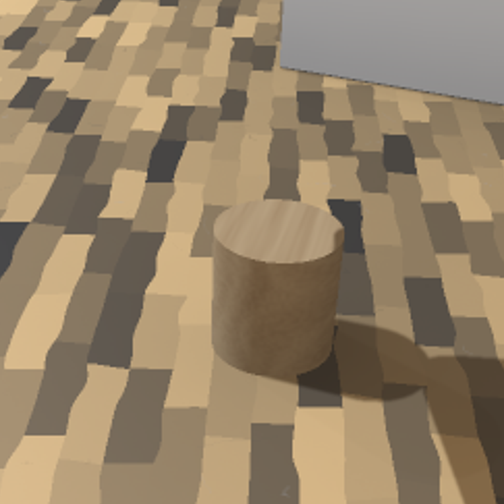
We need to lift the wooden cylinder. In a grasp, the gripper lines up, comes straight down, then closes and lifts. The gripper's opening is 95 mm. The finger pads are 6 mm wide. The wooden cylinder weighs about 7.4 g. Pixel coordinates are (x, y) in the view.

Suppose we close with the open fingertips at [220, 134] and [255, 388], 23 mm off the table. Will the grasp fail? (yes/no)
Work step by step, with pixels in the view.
Way in: clear.
The fingers overlap it by 3 mm from their tips.
They meet a corner or a slope.
That's too steep for friction to hold.
Answer: yes
